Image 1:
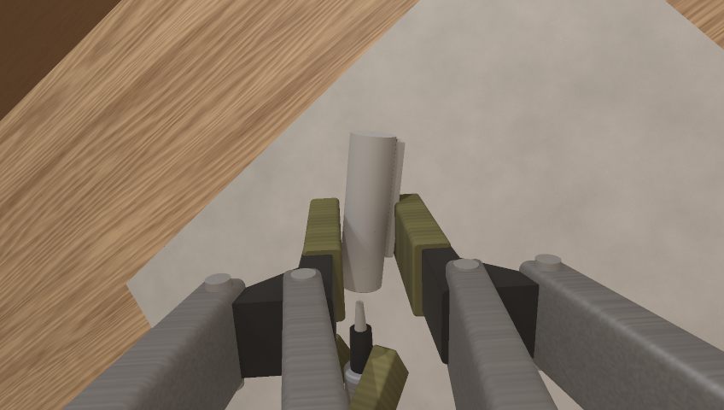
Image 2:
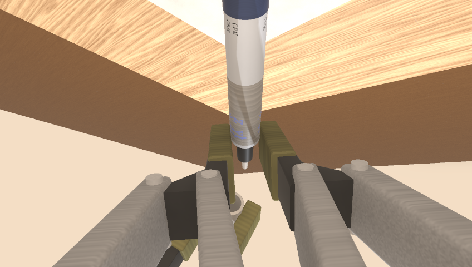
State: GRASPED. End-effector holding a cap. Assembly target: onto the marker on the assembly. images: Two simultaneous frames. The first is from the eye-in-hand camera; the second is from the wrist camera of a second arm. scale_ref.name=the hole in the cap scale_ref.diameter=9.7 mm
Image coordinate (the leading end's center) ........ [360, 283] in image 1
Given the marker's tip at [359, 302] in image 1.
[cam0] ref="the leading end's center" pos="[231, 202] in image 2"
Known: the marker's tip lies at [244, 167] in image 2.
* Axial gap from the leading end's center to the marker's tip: 13.5 mm
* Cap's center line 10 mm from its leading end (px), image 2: [230, 209]

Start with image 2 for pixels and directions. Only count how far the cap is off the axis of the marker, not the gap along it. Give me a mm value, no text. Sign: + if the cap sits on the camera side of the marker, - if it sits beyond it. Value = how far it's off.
12.5

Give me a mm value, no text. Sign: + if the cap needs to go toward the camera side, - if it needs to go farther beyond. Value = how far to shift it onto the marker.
-12.5
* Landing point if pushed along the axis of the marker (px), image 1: [361, 325]
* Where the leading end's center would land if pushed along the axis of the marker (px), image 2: [230, 190]
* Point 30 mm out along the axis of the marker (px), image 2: [244, 195]
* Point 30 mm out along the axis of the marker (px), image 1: [355, 214]

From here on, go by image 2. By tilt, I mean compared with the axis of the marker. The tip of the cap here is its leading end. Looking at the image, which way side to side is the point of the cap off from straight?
Right

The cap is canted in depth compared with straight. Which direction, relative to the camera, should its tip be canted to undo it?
Away from the camera

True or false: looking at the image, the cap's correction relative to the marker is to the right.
True

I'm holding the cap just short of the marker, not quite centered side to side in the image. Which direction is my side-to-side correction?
Rightward.
